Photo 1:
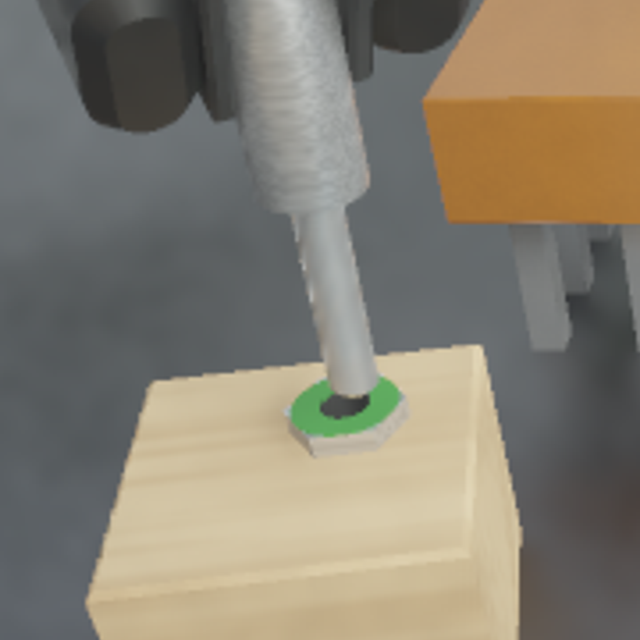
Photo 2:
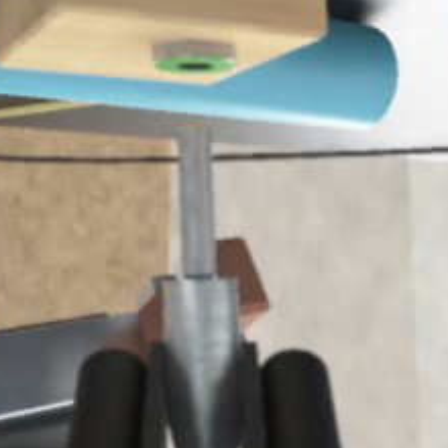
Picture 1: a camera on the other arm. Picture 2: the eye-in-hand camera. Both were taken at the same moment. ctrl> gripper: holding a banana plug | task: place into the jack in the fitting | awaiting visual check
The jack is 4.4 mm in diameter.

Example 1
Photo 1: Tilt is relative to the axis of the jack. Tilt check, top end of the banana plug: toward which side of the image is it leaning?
Right
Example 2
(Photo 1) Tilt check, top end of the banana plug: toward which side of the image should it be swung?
Left
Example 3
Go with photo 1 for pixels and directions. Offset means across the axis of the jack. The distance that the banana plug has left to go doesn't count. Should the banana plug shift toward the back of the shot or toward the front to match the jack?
Toward the back
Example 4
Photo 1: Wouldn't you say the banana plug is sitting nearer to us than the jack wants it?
Yes
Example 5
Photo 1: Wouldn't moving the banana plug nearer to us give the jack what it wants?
No
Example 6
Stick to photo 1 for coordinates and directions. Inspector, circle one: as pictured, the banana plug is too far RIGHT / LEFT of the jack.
Right
